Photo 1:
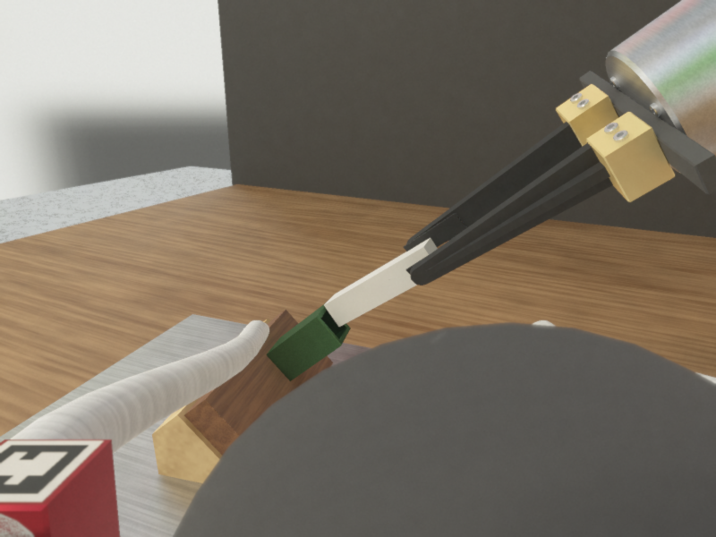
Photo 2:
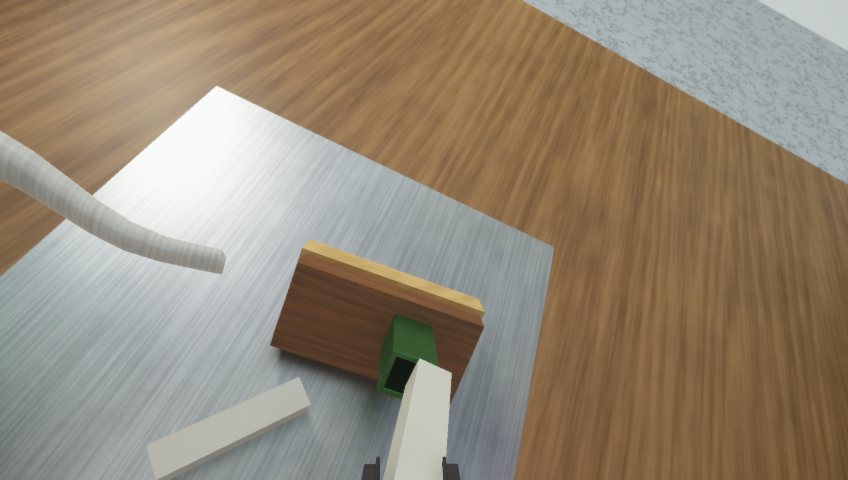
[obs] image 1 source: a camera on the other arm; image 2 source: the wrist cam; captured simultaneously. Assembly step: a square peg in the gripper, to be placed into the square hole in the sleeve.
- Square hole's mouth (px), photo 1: (334, 322)
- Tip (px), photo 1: (336, 310)
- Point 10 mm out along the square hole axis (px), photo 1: (348, 312)
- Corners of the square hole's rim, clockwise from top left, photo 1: (329, 306), (347, 326), (339, 339), (321, 318)
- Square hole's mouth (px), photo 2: (407, 378)
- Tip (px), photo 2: (428, 379)
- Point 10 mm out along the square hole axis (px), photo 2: (407, 392)
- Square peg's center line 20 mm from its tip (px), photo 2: (423, 411)
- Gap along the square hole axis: 1.6 mm
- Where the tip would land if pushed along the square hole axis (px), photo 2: (428, 377)
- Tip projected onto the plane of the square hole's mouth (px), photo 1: (334, 311)
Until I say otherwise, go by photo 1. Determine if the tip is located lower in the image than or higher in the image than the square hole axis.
Higher
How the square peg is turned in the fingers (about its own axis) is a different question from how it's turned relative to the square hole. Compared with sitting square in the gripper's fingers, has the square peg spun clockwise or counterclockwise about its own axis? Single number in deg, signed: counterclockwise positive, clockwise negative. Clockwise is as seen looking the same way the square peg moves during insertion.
-23.4
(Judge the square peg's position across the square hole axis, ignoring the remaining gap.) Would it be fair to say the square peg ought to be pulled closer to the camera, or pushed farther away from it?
pulled
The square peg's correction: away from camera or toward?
Toward the camera.
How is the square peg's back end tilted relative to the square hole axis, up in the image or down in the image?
Down
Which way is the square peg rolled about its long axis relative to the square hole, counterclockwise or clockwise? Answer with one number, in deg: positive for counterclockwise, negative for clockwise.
-3.2
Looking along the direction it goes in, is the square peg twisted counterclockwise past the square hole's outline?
No.
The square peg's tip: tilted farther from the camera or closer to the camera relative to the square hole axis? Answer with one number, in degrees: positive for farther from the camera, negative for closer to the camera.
5.9
